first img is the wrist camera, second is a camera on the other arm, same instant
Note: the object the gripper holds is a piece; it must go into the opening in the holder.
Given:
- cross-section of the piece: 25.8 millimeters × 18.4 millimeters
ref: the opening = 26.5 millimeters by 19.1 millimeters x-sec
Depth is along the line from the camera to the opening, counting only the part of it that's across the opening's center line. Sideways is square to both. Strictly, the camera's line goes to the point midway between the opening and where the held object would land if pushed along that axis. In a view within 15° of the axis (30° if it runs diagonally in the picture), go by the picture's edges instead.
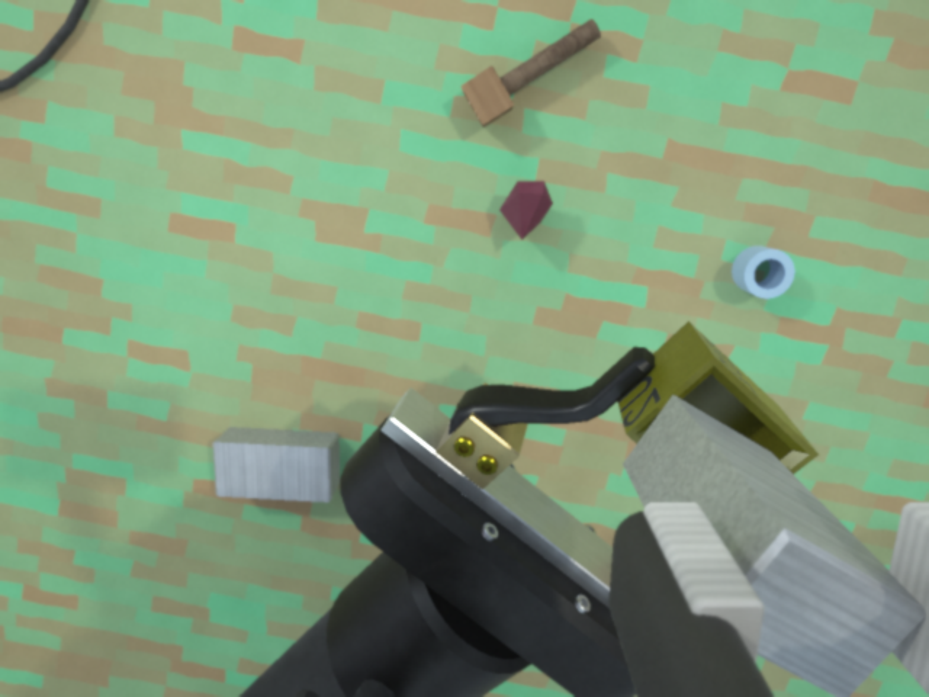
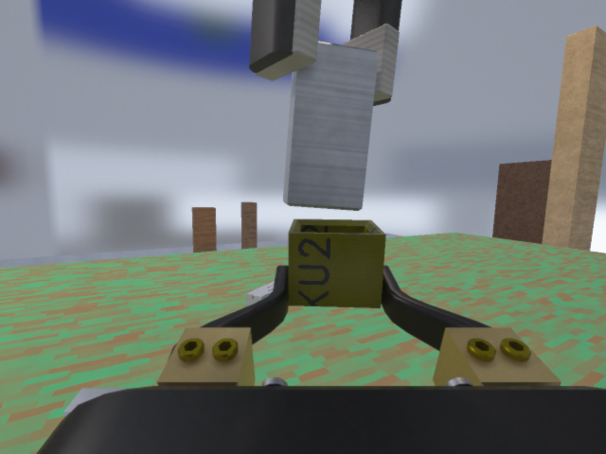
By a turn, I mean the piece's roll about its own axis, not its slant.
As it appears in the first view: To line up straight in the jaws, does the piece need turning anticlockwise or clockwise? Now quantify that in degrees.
31° anticlockwise

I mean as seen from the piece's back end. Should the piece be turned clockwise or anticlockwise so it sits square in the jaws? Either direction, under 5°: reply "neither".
Anticlockwise

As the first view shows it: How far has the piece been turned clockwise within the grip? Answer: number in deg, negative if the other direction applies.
31

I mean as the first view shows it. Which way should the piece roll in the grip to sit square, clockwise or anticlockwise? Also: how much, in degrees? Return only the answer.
31° anticlockwise
